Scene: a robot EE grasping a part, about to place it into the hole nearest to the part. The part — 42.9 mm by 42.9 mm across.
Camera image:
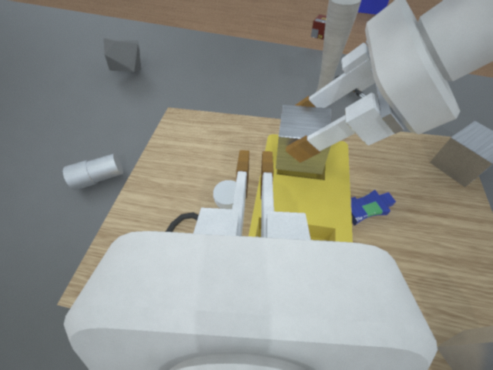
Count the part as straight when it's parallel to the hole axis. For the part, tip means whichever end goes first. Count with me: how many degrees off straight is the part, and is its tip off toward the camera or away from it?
3 degrees, toward the camera.
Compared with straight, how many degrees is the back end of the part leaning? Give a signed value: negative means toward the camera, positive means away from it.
+3°
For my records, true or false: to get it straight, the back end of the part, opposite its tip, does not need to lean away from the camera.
True
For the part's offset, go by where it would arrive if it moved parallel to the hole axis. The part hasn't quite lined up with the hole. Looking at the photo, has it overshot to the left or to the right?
It has overshot to the left.
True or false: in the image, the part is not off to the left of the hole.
False
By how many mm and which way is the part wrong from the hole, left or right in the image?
2.9 mm left
